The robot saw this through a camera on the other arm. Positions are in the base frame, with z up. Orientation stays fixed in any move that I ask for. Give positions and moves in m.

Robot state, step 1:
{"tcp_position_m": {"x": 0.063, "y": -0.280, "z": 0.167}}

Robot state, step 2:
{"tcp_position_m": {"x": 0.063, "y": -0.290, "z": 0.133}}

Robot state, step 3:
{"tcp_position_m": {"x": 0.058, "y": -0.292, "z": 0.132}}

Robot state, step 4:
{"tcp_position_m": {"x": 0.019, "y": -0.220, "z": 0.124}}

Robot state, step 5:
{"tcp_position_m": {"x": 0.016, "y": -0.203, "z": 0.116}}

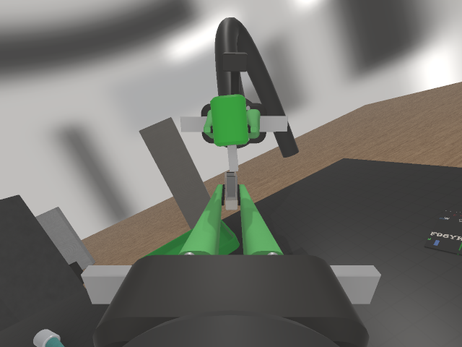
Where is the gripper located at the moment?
{"x": 0.016, "y": -0.203, "z": 0.116}
